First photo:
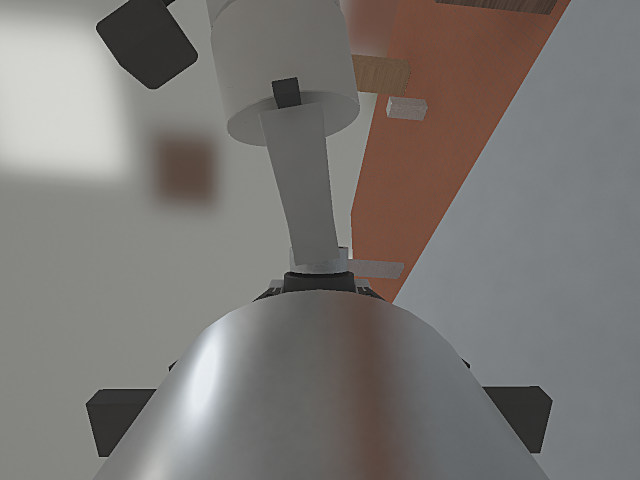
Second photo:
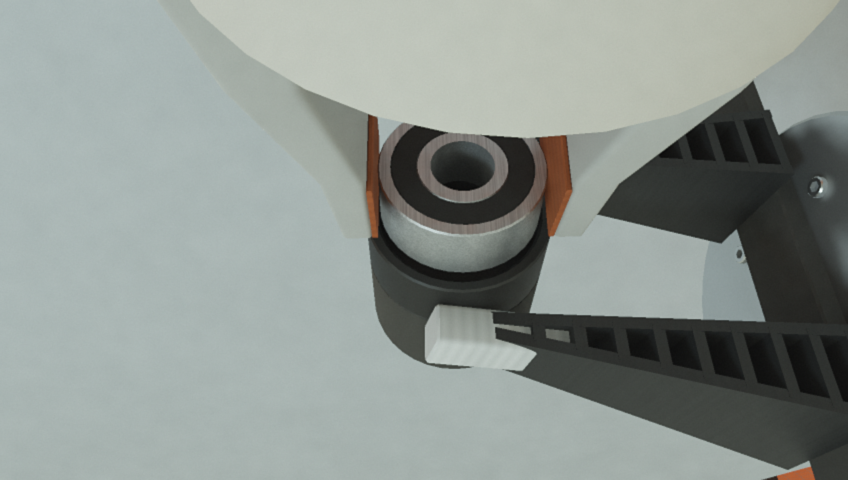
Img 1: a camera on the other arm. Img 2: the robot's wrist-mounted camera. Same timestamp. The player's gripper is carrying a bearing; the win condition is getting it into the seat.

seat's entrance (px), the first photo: (319, 273)
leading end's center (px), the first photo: (319, 269)
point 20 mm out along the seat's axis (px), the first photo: (318, 236)
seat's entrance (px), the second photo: (459, 210)
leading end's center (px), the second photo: (459, 204)
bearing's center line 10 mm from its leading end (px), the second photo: (462, 172)
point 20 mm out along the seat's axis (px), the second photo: (464, 144)
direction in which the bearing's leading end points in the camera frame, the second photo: [-0.01, 0.56, 0.83]
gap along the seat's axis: 2.0 mm
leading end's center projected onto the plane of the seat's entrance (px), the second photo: (459, 210)
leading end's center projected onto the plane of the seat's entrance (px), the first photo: (319, 273)
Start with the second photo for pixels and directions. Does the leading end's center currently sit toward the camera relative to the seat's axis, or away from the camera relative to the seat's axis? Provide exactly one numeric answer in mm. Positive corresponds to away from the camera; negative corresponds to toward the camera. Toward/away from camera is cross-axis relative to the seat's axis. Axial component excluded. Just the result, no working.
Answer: 0.0
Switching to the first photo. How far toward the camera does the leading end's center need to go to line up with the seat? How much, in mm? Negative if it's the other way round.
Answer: 0.0
